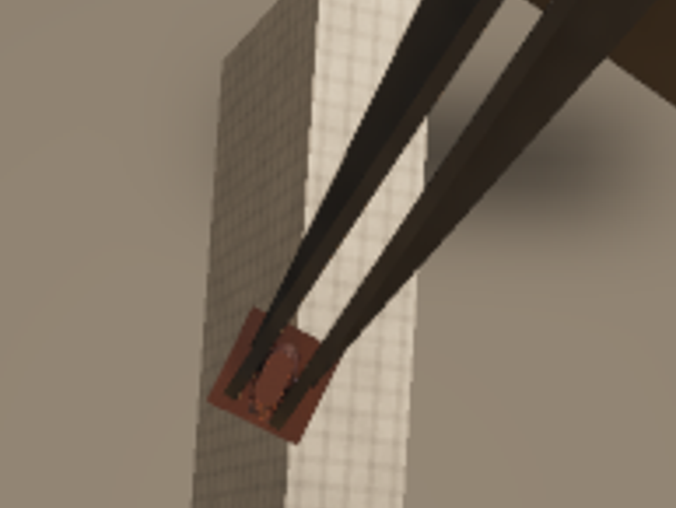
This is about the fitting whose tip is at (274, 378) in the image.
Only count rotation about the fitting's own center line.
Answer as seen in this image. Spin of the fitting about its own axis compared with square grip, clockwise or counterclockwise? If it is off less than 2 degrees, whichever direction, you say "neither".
counterclockwise
